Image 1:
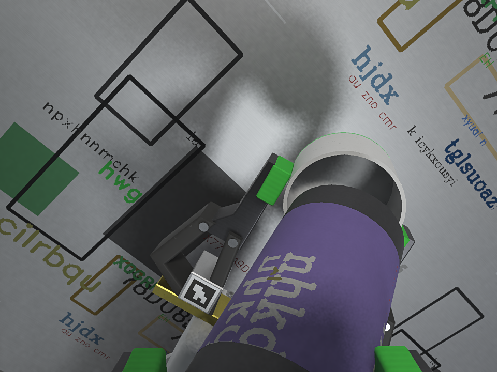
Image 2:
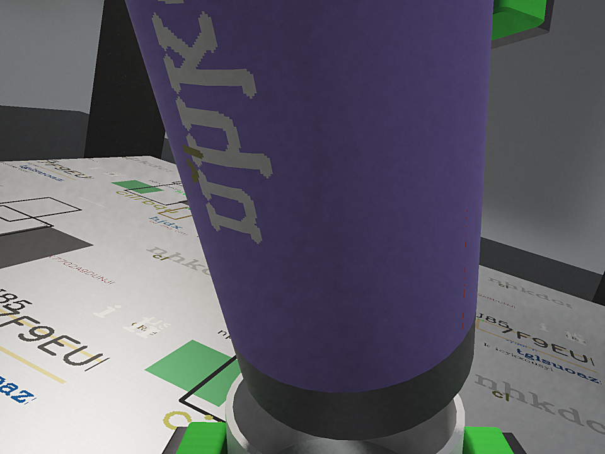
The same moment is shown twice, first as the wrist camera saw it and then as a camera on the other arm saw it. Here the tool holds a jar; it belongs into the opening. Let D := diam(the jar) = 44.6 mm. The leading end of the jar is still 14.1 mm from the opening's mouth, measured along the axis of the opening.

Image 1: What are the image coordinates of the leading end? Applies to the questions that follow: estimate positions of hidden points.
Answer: (343, 232)
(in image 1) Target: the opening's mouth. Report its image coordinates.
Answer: (342, 208)
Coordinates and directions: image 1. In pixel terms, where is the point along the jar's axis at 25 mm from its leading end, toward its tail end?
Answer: (324, 276)
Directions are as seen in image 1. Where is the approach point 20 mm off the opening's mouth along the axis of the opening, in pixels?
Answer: (343, 230)
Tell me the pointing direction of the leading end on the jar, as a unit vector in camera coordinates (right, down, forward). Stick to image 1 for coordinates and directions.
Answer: [0.42, -0.52, 0.75]
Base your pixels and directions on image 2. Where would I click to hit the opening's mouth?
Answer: (342, 397)
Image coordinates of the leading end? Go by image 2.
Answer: (353, 344)
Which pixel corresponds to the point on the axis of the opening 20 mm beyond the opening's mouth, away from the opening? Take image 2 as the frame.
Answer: (344, 309)
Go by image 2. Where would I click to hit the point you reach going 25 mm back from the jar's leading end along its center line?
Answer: (340, 240)
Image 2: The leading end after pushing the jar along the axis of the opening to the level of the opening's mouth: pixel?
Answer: (352, 406)
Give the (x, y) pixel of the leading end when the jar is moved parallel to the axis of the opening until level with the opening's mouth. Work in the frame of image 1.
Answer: (342, 216)
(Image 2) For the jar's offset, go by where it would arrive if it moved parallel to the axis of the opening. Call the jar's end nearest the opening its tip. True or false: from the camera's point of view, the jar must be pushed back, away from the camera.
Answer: True
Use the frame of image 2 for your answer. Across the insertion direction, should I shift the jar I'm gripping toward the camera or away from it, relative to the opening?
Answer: I should shift it away from the camera.
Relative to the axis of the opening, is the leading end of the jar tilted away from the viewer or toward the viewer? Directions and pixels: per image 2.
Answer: Away
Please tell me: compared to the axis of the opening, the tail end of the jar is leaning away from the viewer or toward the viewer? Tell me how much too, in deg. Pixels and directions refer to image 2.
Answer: 18° toward
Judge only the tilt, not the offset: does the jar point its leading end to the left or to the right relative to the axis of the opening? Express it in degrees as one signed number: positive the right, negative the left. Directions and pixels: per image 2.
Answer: 6
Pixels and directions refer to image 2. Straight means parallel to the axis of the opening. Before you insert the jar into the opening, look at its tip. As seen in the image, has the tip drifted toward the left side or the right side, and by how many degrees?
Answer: The right side, 6 degrees
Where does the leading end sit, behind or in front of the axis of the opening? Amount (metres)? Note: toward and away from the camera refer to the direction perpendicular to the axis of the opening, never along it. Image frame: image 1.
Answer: 0.0036 m behind
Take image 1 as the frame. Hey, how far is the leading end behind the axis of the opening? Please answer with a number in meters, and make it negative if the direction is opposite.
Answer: 0.0036
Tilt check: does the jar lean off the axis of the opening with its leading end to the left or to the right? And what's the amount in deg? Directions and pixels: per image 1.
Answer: 16° right
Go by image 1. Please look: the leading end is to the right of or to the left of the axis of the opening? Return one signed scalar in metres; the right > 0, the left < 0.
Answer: -0.0002
